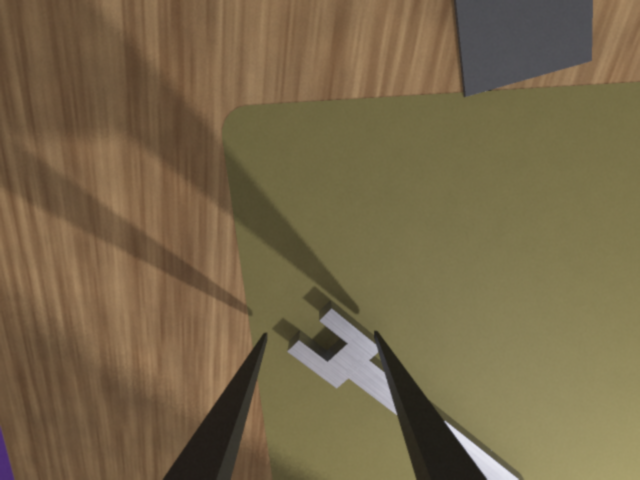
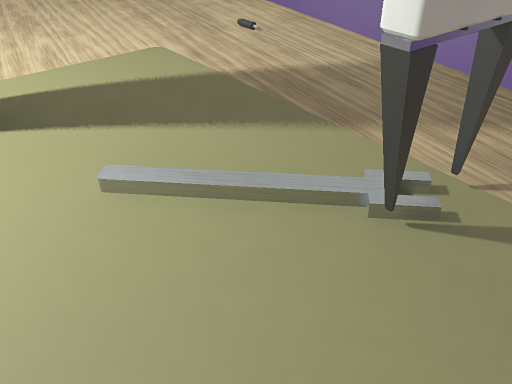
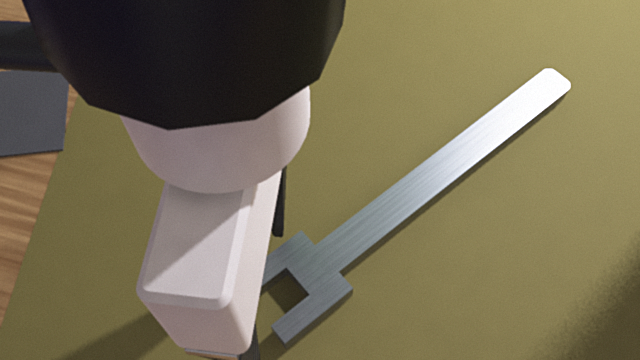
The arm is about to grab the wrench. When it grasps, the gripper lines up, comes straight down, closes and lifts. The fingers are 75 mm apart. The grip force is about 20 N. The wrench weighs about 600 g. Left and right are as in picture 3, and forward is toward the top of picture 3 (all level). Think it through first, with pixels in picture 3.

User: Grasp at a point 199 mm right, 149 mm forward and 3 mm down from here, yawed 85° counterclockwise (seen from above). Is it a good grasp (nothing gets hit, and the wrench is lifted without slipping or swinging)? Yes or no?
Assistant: Open fingertips: [514, 77] and [628, 94]
Their height above the table: 9 mm
Way in: clear.
The fingers overlap it by 4 mm from their tips.
They only catch its edge, so the first finger pushes it aside.
Answer: No
